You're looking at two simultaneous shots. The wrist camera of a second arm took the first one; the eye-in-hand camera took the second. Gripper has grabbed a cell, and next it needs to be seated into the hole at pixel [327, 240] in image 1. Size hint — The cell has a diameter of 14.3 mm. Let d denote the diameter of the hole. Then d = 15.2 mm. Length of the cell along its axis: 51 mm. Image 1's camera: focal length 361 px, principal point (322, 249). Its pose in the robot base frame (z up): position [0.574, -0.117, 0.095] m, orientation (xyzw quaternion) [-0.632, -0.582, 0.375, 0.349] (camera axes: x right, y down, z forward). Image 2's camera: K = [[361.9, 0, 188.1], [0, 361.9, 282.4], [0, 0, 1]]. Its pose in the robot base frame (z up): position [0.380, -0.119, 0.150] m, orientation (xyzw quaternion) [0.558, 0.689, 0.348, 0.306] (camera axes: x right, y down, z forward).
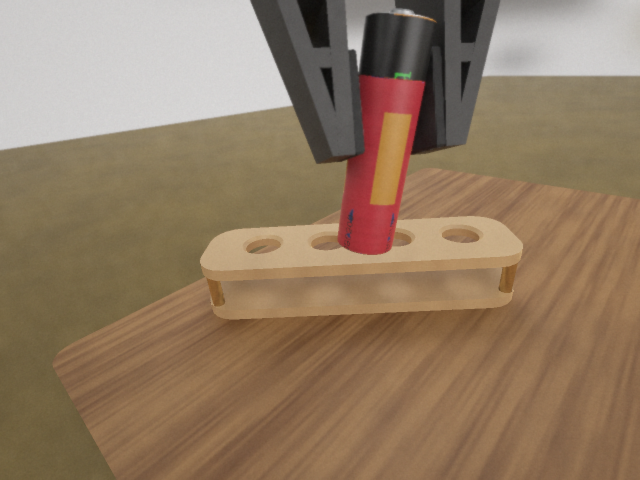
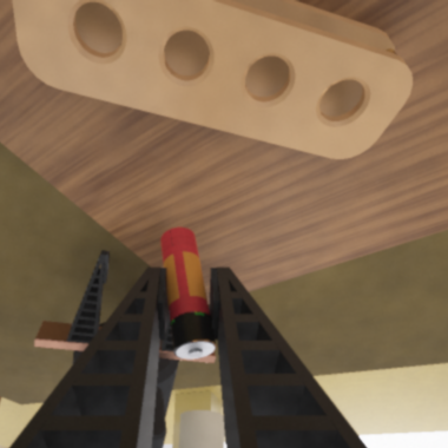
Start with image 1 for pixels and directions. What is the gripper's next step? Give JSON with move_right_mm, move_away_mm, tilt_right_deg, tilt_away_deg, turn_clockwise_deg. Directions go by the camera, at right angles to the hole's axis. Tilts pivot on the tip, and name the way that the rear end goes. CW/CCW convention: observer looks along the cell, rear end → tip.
{"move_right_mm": -11.8, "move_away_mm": 55.5, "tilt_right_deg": -9, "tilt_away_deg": -2, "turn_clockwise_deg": 0}
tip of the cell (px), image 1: (364, 243)
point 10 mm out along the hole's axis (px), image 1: (326, 219)
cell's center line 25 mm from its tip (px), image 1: (380, 145)
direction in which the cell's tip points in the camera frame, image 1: [-0.10, 0.89, 0.44]
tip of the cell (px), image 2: (177, 238)
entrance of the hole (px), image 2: (186, 58)
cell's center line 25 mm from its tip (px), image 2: (185, 288)
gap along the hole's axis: 26.9 mm
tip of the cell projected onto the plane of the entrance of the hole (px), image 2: (180, 193)
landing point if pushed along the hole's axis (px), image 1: (365, 323)
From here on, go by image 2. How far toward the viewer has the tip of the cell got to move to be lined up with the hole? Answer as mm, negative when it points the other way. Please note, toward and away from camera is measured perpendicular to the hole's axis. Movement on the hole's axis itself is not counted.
+56.7
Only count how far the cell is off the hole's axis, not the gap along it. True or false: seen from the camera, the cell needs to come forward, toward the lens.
True
